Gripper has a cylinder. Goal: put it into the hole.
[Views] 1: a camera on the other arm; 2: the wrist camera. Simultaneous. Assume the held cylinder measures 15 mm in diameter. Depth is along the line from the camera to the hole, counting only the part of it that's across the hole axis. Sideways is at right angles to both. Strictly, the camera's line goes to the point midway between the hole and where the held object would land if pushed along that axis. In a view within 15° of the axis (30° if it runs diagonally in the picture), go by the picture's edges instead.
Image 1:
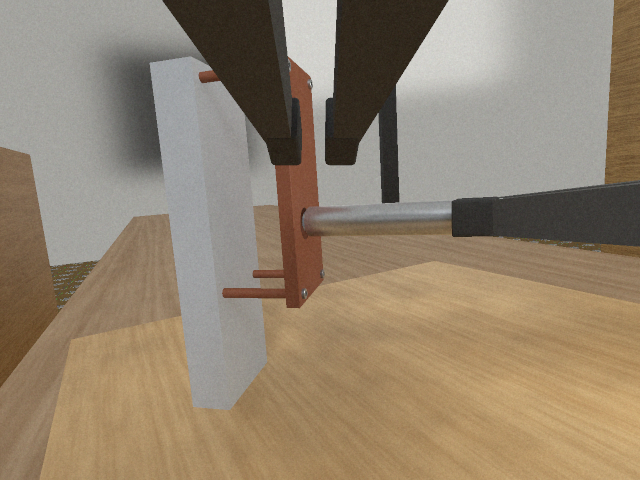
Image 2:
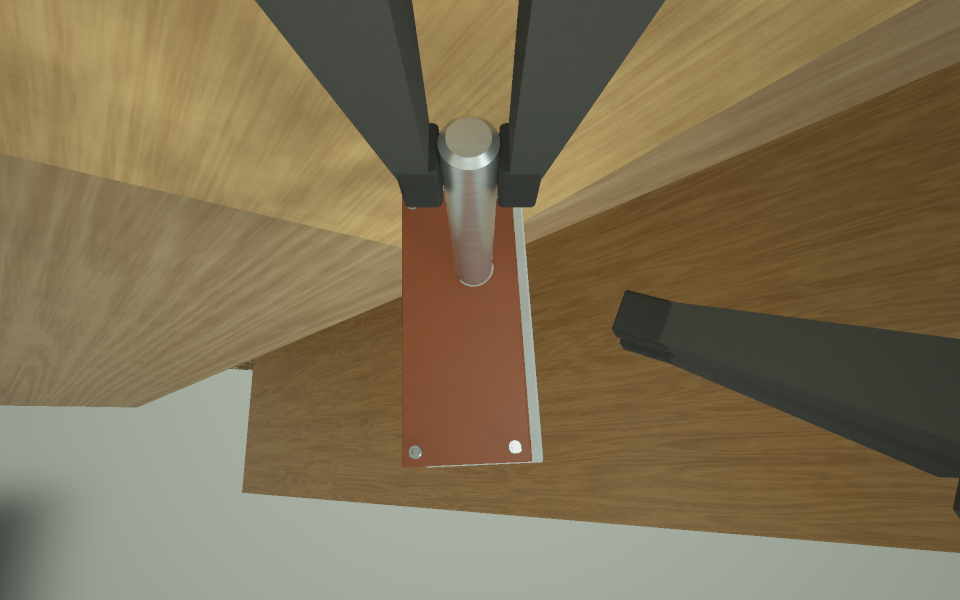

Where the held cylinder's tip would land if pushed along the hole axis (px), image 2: (474, 270)

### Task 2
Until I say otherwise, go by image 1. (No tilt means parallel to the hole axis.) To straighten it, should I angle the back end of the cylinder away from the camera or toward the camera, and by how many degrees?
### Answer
Away from the camera, 9 degrees
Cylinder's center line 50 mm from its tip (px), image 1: (406, 218)
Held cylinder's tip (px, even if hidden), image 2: (473, 269)
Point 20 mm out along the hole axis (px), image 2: (465, 250)
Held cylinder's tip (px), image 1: (306, 221)
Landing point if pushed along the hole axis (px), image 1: (305, 221)
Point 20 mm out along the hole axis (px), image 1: (344, 222)

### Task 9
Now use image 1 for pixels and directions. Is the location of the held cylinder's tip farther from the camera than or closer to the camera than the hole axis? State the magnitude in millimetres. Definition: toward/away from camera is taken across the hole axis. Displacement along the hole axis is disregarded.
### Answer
0 mm
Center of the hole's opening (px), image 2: (474, 268)
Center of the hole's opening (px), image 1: (305, 223)

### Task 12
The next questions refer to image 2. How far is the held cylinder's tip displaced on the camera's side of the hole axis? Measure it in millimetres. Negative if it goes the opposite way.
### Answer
1

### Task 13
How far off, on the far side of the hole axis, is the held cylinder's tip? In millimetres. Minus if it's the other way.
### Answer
-1
